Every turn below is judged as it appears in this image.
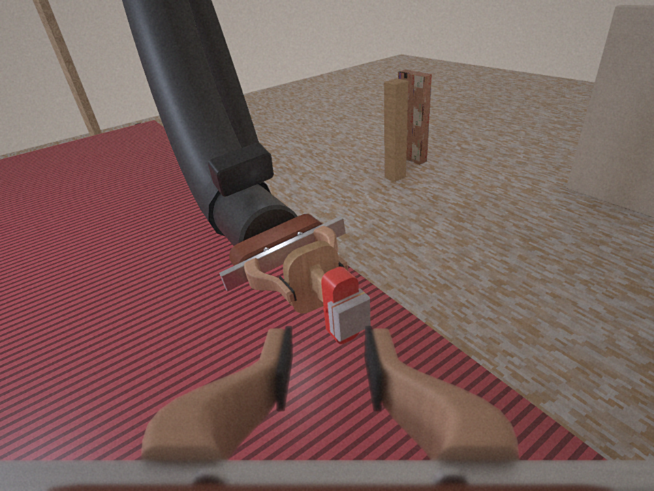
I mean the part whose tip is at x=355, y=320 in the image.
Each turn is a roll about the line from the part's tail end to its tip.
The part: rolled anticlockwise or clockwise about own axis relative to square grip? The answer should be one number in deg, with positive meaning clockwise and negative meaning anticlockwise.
5.4
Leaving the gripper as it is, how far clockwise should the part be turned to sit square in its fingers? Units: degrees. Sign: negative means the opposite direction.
-5.4
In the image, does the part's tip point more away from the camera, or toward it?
Toward
